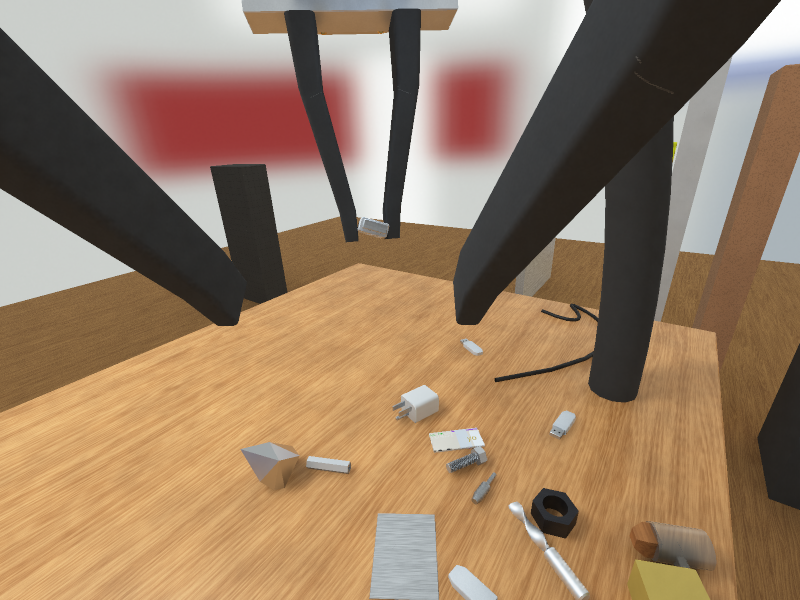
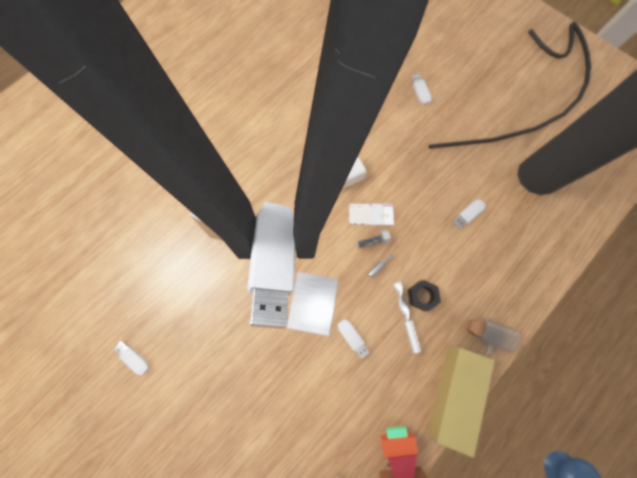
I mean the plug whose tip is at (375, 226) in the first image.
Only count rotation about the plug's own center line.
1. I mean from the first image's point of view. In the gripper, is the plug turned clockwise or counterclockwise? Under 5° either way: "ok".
clockwise
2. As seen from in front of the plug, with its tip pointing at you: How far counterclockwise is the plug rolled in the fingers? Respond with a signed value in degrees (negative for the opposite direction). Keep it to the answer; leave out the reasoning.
-20
